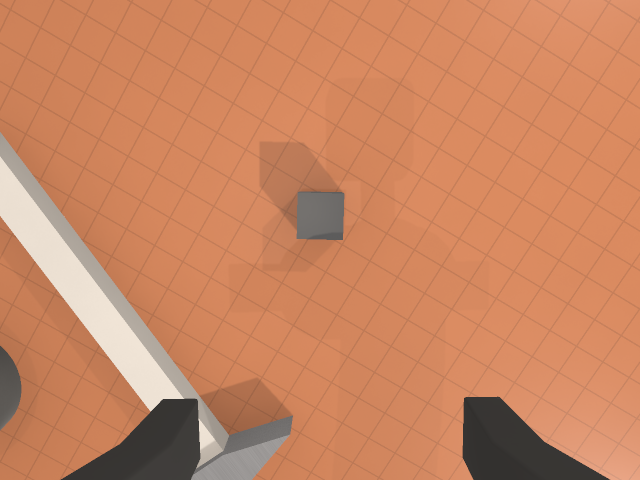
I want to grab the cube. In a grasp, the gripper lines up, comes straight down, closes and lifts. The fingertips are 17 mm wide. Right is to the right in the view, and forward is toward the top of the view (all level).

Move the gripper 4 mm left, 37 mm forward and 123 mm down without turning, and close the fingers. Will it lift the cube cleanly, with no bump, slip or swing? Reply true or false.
true
